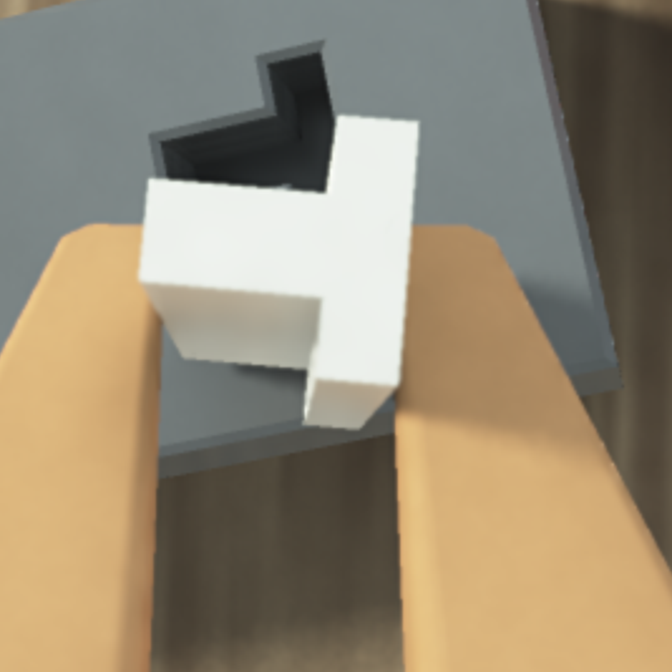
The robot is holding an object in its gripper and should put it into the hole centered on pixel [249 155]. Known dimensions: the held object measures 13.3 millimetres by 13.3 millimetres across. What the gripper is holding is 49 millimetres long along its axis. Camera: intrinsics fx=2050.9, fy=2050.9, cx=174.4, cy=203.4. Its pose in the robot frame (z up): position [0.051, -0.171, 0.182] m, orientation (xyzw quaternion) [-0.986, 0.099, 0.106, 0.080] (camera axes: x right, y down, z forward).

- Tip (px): (276, 331)
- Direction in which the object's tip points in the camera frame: [0.05, 0.15, 0.99]
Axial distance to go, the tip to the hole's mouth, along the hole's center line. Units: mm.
Hard to tell when looking along the axis: roughly 0 to 11 mm. A side view would help.
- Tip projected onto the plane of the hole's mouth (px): (279, 332)
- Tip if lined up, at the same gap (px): (246, 151)
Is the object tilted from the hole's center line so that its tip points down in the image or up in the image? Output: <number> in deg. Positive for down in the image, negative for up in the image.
1
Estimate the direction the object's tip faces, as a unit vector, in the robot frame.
[-0.18, 0.02, -0.98]
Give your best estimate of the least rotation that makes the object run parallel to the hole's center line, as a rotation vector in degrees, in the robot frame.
[-1, -10, 0]
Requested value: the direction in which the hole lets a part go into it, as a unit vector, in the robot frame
[0.00, 0.00, -1.00]
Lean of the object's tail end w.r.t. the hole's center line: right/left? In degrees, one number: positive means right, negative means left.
10
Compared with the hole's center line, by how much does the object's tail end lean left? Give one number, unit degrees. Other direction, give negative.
-10
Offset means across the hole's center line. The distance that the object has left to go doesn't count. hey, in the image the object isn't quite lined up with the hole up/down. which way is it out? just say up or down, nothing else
down
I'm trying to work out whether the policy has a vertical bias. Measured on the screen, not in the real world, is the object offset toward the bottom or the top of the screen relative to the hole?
Bottom
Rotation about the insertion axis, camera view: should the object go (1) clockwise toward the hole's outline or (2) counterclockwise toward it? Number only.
2
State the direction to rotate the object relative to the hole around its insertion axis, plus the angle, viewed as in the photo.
counterclockwise, 16°
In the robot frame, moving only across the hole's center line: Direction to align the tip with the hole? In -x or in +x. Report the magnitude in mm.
0.3 mm +x
